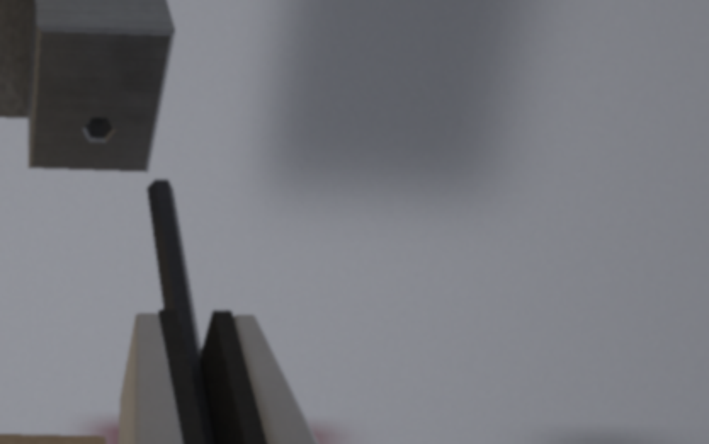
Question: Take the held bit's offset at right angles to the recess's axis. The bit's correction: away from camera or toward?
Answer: Toward the camera.

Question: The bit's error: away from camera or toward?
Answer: Away from the camera.

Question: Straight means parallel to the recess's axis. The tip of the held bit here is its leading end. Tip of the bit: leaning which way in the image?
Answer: Right

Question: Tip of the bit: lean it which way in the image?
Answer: Left

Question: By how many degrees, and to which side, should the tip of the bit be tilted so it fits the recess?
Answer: 2° to the left

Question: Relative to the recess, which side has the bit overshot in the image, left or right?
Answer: Right
